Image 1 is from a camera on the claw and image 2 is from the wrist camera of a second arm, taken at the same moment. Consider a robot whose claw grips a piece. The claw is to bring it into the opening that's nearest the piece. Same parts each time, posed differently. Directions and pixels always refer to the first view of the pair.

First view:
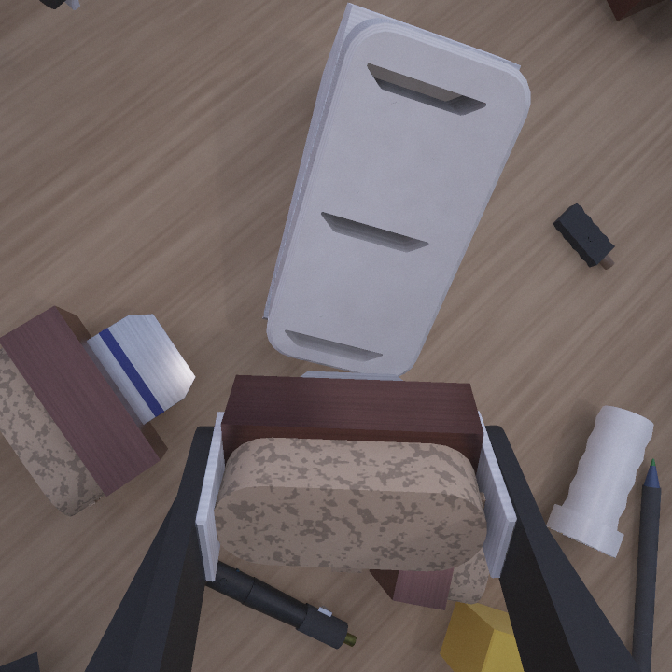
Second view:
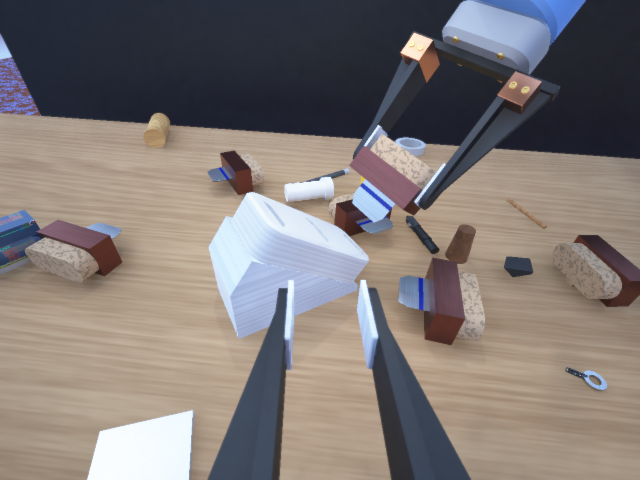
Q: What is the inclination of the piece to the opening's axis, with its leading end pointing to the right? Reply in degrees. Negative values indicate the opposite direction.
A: 3

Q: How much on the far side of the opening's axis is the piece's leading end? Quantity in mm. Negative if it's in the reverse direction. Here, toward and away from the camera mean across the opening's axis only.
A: -6.2

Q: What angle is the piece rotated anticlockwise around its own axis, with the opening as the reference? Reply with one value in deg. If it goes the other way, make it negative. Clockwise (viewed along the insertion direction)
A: 16

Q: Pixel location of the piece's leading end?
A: (351, 377)

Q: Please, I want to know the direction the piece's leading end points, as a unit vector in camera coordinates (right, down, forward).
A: [0.03, -0.51, 0.86]

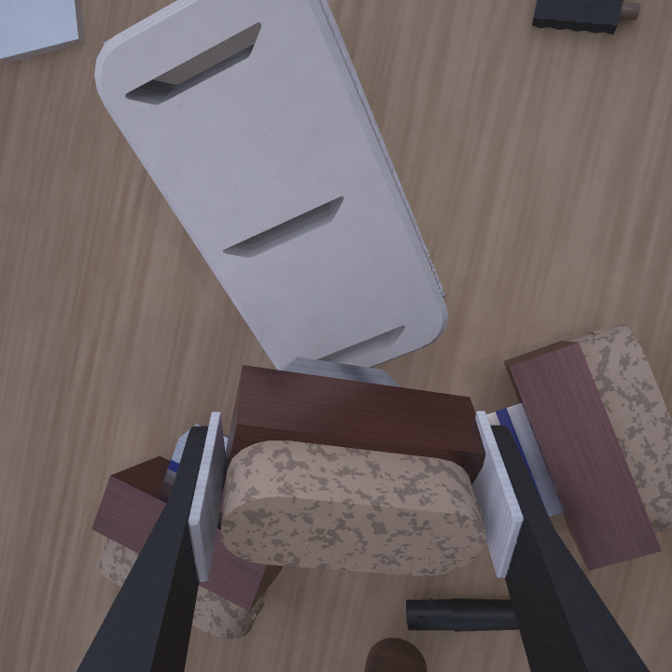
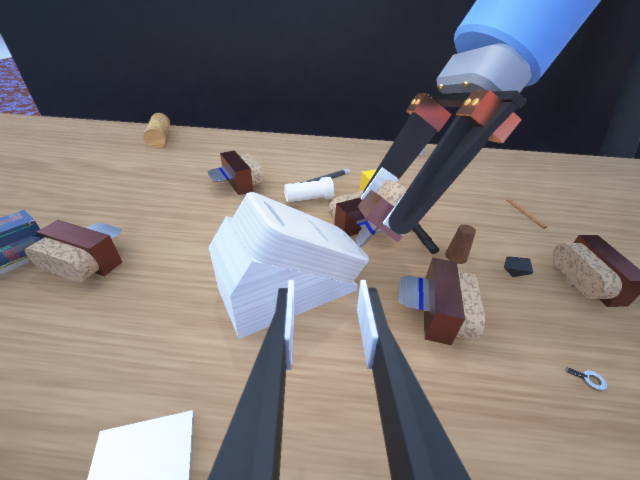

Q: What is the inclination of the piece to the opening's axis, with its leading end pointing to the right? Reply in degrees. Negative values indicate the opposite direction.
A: -2

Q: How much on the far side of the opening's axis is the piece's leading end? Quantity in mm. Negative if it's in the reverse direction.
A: 2.8

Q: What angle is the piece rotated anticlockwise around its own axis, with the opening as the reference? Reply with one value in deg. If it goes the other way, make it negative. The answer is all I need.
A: -38

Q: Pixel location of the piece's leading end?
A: (339, 367)

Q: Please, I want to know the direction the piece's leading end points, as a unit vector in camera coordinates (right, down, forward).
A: [-0.06, -0.61, 0.79]

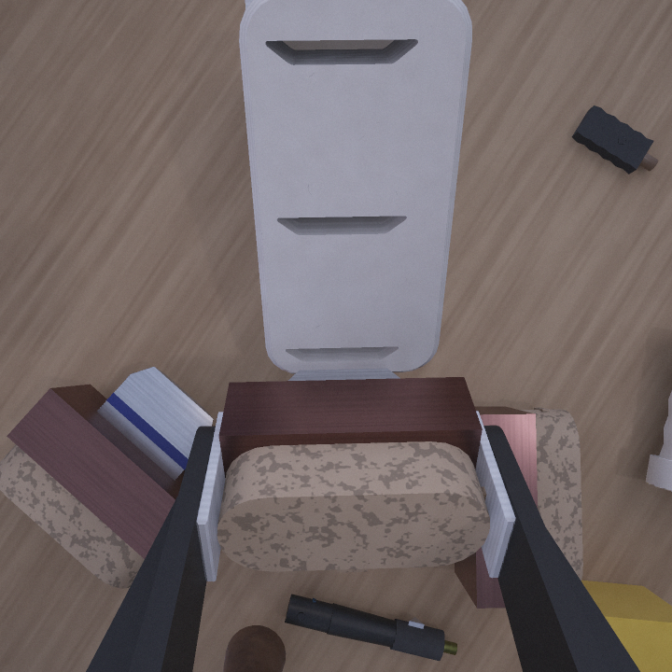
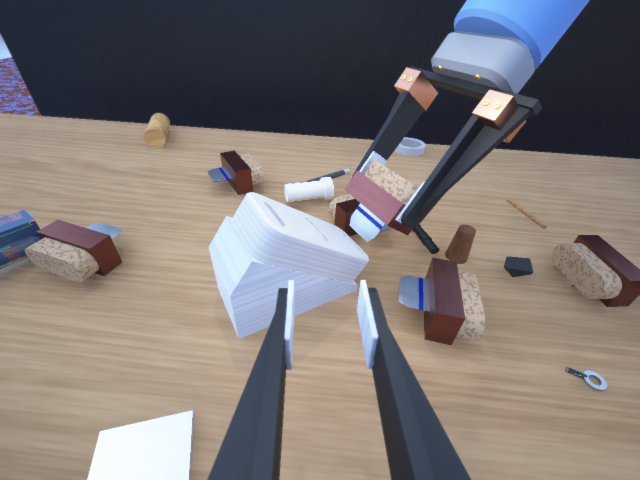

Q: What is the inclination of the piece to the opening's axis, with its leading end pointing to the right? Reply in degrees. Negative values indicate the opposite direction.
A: 0

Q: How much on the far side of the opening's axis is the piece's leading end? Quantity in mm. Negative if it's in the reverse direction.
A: 0.0

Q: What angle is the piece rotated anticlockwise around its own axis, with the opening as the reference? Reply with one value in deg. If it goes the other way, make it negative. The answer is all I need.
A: 0

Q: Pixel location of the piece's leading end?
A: (343, 373)

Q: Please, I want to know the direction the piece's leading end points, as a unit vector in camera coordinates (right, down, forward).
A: [-0.03, -0.55, 0.83]

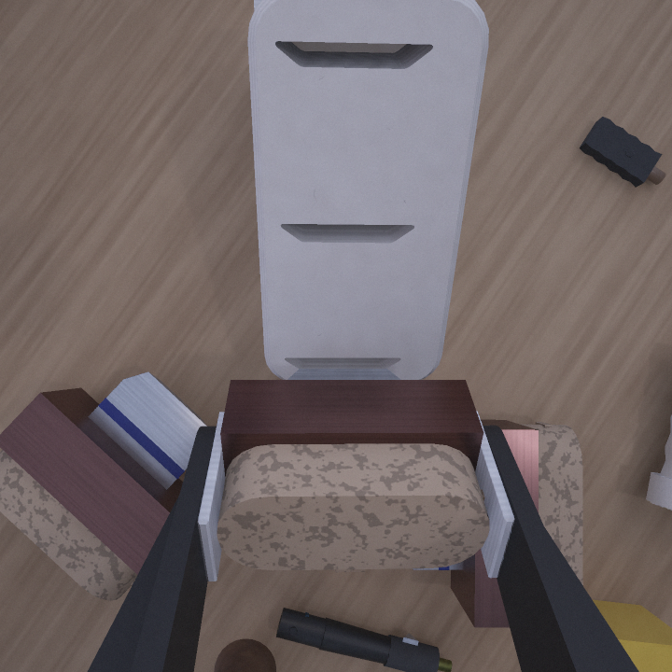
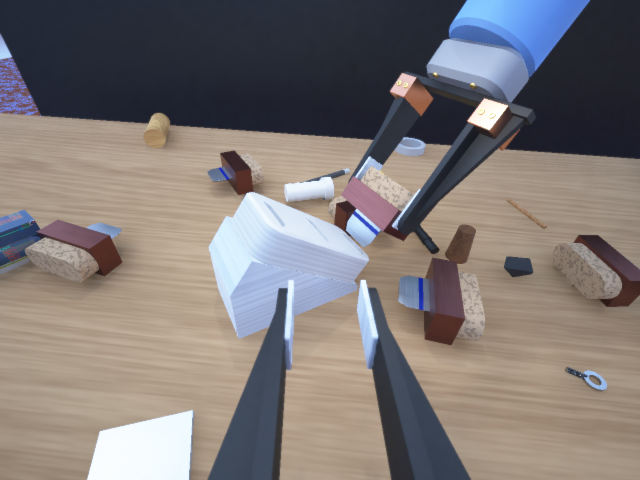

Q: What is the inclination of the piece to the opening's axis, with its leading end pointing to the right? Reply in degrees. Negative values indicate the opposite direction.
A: 0

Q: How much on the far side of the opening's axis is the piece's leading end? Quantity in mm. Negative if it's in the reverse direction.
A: 0.0

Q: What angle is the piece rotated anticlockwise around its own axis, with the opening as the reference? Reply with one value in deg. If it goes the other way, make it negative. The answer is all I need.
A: 0

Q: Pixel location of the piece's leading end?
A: (343, 373)

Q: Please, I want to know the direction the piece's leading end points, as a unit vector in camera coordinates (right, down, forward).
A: [-0.03, -0.55, 0.83]
